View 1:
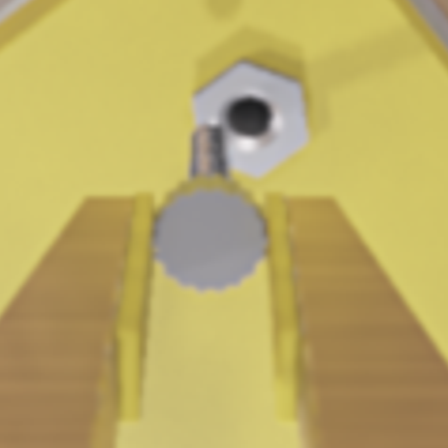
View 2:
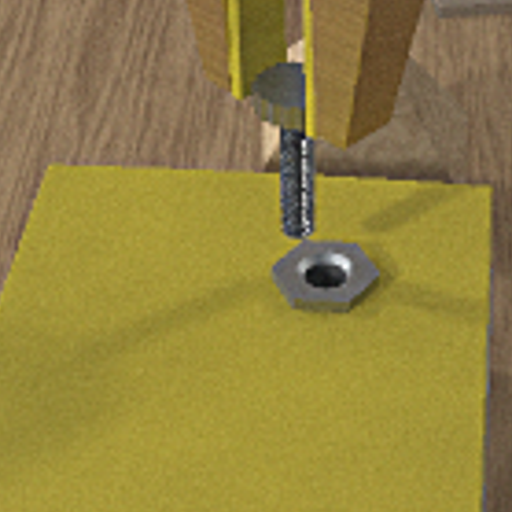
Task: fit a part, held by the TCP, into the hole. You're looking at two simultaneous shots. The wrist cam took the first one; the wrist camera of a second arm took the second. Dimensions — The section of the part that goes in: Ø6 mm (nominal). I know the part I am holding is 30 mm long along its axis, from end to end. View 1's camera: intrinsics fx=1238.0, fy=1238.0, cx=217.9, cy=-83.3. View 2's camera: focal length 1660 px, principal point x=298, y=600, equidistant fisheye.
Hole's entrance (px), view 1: x=250, y=120
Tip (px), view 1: x=210, y=139
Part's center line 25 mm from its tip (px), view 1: x=209, y=222
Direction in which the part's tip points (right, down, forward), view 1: [0.00, -0.25, 0.97]
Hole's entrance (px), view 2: x=325, y=270
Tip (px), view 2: x=298, y=229
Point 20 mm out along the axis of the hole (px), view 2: x=325, y=176
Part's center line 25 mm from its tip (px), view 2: x=297, y=108
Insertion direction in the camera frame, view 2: [0.01, 0.64, 0.77]
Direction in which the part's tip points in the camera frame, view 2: [0.01, 0.64, 0.77]
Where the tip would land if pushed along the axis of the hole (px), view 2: x=298, y=256
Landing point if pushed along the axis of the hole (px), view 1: x=210, y=122
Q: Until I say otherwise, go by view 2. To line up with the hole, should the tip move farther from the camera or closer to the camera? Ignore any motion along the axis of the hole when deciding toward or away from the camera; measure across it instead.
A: Closer
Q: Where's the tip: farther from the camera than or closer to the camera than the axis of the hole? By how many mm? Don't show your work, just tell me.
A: Farther, 4 mm
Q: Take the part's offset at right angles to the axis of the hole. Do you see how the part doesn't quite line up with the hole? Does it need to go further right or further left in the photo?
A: It needs to go further right.
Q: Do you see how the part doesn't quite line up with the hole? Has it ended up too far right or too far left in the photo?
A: It's ended up too far left.
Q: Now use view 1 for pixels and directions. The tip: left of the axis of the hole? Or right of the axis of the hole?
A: Left
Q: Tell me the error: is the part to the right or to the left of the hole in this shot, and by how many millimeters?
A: To the left, 6 millimeters
